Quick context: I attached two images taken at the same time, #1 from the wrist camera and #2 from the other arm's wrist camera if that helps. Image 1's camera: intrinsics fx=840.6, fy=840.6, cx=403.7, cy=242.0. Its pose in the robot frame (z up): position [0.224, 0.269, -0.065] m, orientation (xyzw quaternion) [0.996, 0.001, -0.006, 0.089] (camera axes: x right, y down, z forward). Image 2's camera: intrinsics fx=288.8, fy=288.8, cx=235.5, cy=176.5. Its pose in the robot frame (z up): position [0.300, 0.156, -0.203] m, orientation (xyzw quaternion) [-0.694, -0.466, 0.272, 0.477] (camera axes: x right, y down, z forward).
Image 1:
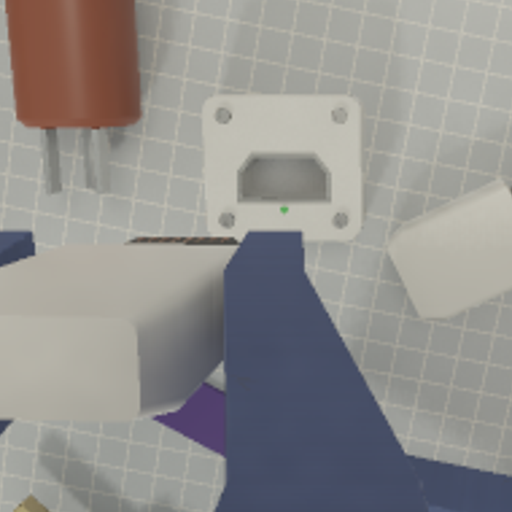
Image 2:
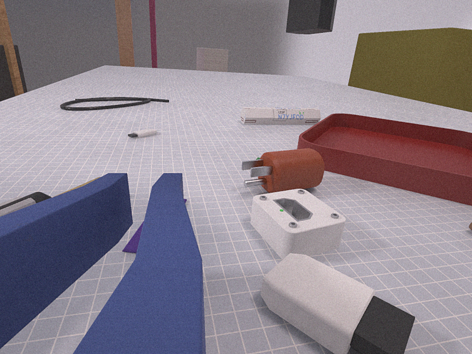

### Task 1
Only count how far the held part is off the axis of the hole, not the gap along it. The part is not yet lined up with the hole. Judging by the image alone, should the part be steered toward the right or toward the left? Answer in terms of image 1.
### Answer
Toward the right
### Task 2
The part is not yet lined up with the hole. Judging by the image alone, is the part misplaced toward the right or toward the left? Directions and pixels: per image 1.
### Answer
Toward the left
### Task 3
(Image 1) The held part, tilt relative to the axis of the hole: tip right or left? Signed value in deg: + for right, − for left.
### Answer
3
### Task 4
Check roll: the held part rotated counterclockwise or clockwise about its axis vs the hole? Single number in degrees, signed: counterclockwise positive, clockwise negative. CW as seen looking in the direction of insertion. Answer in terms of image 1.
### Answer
0
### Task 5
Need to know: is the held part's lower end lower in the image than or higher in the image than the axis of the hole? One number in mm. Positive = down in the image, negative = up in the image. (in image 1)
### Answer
5.7
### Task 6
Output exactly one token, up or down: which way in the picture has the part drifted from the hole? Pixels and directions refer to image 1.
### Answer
down
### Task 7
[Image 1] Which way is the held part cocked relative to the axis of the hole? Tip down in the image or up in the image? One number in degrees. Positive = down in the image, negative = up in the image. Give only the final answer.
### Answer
1
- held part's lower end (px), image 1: (188, 269)
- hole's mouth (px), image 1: (283, 177)
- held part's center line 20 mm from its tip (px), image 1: (141, 298)
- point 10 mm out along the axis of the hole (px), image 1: (277, 182)
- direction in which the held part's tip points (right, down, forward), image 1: [0.06, -0.16, 0.98]
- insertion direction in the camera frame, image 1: [0.01, -0.18, 0.98]
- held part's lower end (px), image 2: (310, 31)
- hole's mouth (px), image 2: (294, 208)
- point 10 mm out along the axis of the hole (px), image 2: (296, 191)
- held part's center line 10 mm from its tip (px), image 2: (314, 4)
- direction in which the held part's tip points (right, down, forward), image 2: [-0.06, 0.94, 0.35]
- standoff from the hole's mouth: 85.4 mm
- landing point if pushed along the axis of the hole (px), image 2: (283, 208)
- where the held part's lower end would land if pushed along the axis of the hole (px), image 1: (277, 200)
